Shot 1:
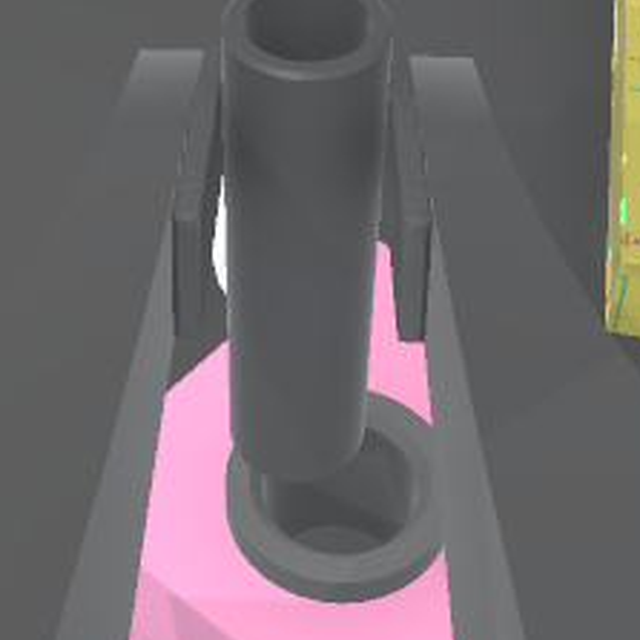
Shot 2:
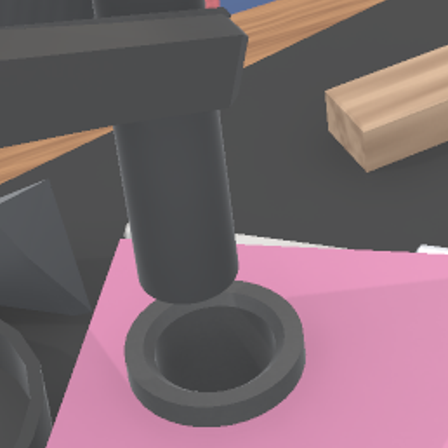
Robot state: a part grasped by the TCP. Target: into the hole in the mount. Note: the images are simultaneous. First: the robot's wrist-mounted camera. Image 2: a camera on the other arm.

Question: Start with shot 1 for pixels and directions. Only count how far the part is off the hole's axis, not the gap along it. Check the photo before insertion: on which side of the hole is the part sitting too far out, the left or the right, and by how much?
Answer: The left, 5.1 mm
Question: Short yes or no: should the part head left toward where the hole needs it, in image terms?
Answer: No
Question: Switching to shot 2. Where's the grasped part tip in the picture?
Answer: (188, 269)
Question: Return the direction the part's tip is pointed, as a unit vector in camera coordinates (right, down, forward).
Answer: [0.09, 0.84, 0.54]
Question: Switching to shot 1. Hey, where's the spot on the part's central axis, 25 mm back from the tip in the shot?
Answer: (300, 267)
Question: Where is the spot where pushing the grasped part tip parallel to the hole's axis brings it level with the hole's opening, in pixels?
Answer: (295, 479)
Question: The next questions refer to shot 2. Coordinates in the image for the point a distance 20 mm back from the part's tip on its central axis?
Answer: (172, 160)
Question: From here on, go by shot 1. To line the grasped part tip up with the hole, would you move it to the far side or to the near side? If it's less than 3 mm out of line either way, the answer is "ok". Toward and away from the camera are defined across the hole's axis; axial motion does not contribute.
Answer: ok
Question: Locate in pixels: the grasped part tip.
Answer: (297, 425)
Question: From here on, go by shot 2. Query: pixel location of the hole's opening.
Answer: (213, 340)
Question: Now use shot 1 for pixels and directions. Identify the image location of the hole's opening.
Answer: (340, 478)
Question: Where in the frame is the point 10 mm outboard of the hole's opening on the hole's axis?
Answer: (343, 424)
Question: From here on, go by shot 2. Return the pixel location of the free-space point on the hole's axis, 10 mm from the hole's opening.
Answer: (206, 288)
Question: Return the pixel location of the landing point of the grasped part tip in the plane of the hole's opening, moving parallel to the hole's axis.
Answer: (196, 321)
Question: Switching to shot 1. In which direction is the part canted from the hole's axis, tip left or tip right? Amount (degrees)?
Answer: 0 degrees
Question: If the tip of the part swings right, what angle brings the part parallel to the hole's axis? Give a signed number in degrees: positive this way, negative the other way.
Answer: 0
